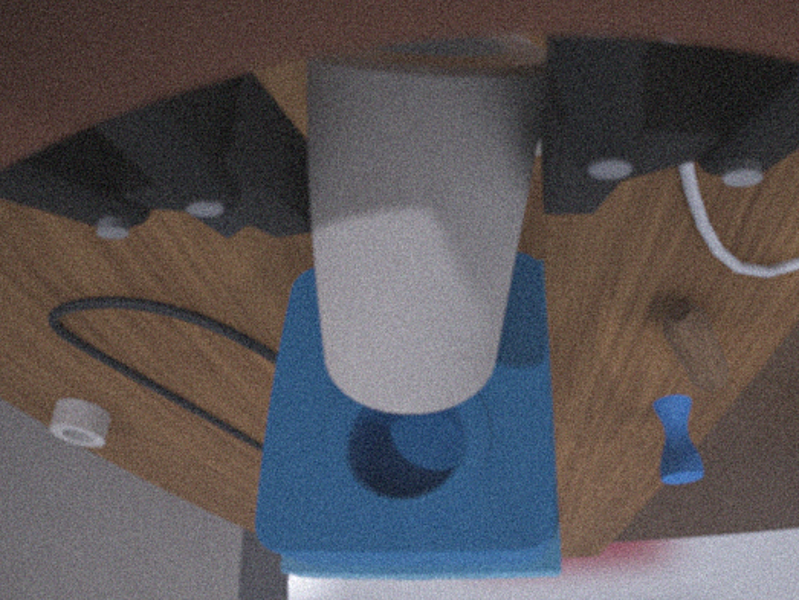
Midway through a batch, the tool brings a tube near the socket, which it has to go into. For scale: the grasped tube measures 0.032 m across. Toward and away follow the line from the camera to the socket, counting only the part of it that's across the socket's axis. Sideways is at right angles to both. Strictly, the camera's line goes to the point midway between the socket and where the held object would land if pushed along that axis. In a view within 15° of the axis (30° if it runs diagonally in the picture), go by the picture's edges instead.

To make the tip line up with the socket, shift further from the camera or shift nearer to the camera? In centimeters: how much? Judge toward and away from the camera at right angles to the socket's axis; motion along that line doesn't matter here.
further, 0.58 cm
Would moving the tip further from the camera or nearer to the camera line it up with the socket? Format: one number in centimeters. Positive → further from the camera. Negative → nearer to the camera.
0.58
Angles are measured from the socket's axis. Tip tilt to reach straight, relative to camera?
11° away from the camera.
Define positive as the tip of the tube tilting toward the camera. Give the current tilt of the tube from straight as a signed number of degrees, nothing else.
11
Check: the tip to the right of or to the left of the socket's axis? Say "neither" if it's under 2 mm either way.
right
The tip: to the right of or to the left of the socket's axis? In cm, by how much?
right, 0.97 cm
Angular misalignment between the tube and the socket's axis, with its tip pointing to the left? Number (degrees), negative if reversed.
17
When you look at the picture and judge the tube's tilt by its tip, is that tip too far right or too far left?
The tip is too far left.
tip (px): (410, 348)
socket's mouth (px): (404, 436)
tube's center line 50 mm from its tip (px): (428, 78)
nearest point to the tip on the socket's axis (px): (353, 348)
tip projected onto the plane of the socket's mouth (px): (445, 438)
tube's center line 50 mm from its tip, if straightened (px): (331, 131)
